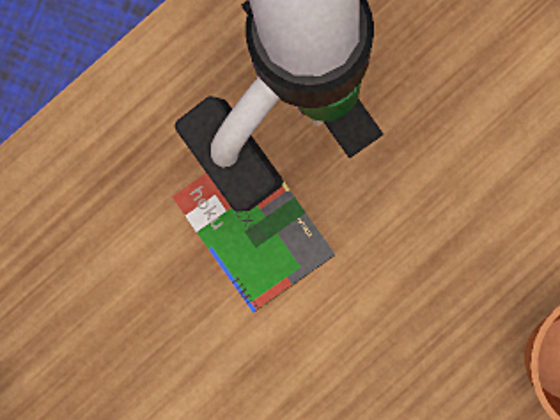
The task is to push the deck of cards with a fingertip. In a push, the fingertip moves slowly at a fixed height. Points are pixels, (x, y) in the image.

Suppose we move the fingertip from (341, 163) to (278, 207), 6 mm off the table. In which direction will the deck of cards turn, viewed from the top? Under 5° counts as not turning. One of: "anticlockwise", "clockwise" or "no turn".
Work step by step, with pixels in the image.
In the image, it goes mostly left.
The center of mass is at (254, 226).
The push's line passes through the center of mass.
Pushing left, through the center of mass, slides it with almost no turn.
Answer: no turn
